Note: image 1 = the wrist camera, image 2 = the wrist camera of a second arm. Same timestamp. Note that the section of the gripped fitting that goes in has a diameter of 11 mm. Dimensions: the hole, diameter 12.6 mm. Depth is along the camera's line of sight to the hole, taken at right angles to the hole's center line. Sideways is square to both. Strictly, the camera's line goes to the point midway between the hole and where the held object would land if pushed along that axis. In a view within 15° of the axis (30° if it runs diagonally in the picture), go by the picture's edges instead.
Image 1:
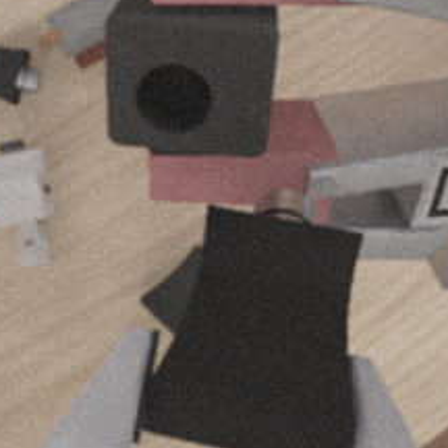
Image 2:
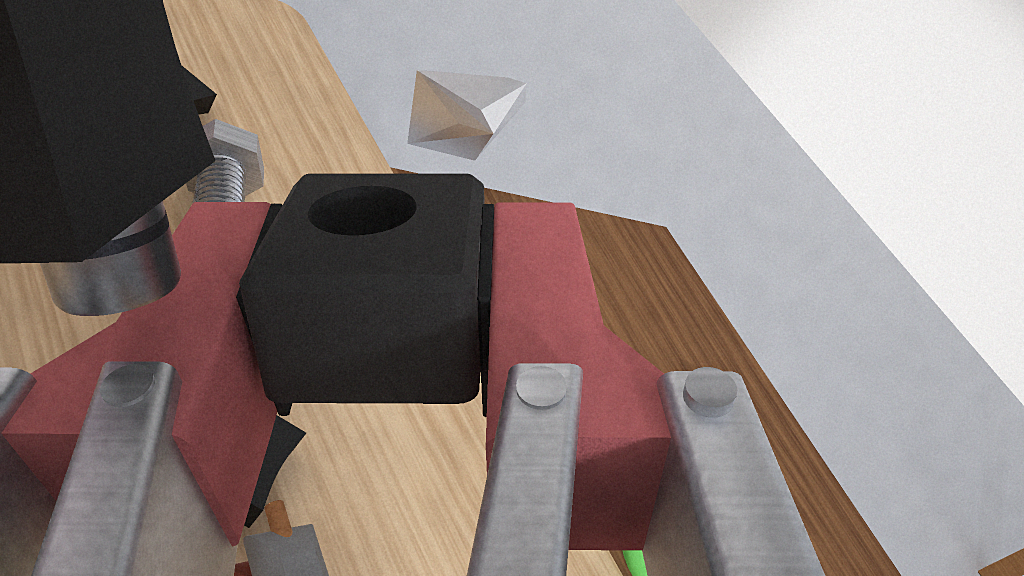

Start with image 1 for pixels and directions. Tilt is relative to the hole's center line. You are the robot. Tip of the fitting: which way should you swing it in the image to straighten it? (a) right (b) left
b

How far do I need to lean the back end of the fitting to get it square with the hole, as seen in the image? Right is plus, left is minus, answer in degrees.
7°

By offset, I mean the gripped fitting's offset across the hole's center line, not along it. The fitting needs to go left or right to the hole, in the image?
Left

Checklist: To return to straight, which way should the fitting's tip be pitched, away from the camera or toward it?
The tip should be pitched 2° away from the camera.

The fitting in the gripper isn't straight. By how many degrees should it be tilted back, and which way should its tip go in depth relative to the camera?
2°, tip away from the camera

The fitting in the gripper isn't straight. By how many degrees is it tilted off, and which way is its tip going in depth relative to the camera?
2°, tip toward the camera

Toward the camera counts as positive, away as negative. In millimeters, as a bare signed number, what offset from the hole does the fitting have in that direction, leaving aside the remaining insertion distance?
-19
